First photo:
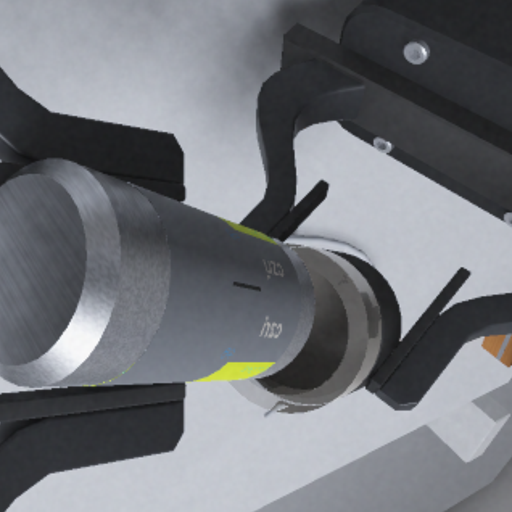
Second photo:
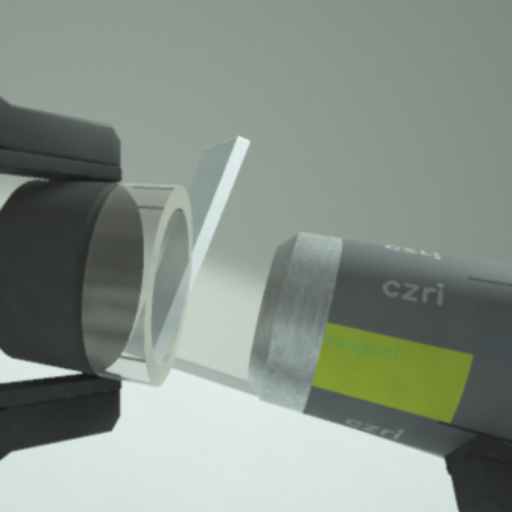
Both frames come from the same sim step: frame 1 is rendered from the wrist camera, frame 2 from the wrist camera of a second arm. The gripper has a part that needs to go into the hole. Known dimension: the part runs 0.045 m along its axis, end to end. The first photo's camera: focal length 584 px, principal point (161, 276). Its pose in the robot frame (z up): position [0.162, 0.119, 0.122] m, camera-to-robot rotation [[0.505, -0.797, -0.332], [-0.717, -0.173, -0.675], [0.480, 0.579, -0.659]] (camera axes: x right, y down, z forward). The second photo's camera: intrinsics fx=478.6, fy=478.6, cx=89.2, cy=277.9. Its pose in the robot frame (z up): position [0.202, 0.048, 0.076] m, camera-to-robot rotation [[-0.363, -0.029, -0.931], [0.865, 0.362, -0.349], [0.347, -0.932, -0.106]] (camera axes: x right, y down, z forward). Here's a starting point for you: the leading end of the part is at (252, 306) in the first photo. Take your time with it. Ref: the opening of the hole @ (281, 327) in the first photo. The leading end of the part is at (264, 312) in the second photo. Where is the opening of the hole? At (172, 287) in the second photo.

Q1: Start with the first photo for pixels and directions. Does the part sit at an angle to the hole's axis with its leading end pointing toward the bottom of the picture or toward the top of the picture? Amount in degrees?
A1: 6° down

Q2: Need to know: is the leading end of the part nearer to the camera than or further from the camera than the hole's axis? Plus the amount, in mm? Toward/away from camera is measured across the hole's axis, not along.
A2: 1.2 mm nearer

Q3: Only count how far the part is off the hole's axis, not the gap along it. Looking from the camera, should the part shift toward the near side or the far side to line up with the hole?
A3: Far side
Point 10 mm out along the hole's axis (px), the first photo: (256, 331)
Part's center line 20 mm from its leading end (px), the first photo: (175, 294)
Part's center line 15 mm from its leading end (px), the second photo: (399, 343)
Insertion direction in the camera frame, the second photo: [-0.92, -0.11, 0.36]
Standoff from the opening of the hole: 12.9 mm
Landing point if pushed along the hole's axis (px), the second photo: (165, 300)
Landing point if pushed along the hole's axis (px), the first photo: (285, 305)
